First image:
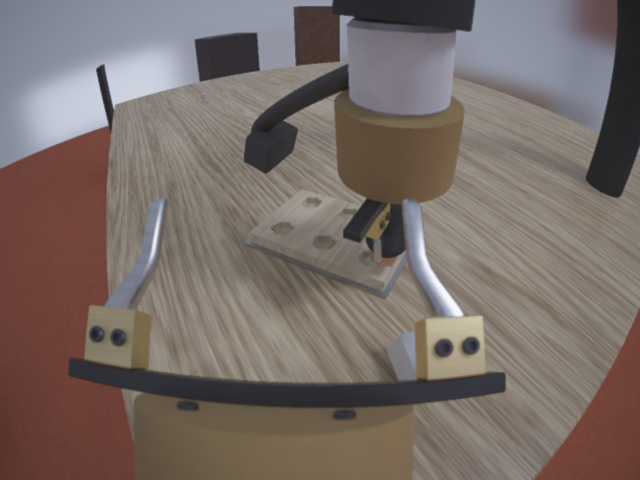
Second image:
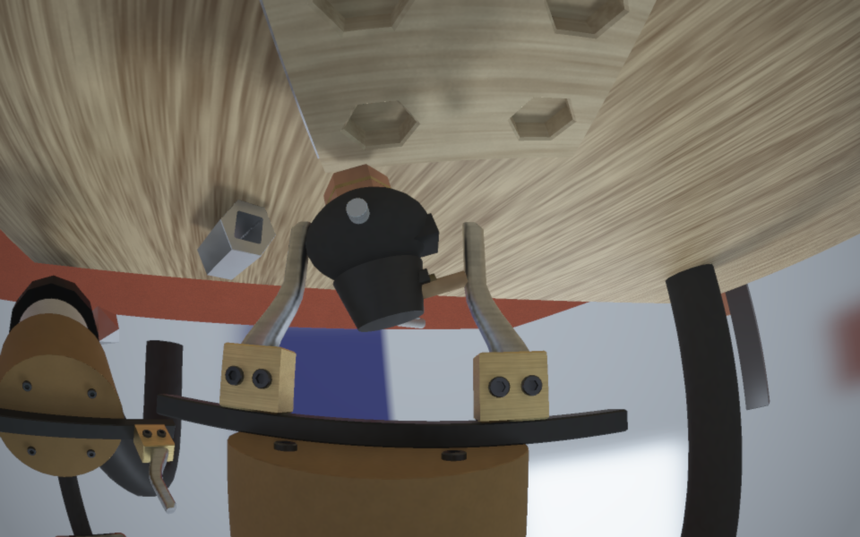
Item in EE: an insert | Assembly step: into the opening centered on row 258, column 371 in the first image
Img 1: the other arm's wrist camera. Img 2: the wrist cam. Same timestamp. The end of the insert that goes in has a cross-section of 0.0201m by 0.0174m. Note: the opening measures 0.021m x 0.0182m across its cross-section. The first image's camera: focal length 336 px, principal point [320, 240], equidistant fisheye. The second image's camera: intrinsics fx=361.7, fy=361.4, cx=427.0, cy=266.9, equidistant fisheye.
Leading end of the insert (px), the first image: [383, 260]
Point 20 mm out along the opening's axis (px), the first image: [373, 237]
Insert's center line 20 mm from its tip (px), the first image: [388, 236]
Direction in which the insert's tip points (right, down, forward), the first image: [-0.08, 0.87, 0.48]
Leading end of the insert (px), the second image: [354, 183]
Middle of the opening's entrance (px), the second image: [380, 127]
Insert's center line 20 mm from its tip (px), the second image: [369, 242]
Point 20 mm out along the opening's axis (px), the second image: [383, 184]
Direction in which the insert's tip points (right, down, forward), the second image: [-0.29, -0.90, 0.31]
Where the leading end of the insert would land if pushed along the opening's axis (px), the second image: [354, 157]
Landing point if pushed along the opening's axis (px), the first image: [381, 270]

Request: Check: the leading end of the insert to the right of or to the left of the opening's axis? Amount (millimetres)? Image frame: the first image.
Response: 9 mm right

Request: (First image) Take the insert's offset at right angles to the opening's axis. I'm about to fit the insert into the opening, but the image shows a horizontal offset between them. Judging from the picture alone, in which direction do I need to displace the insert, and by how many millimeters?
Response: Left, 9 mm.

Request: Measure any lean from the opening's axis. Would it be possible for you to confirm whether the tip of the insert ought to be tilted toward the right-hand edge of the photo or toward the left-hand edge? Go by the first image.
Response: It ought to be tilted toward the right-hand edge.

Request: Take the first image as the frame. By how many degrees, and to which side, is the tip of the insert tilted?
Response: 3.5° to the left

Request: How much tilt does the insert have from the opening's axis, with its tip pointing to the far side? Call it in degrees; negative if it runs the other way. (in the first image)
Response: -10.3

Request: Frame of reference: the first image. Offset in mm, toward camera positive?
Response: 13 mm
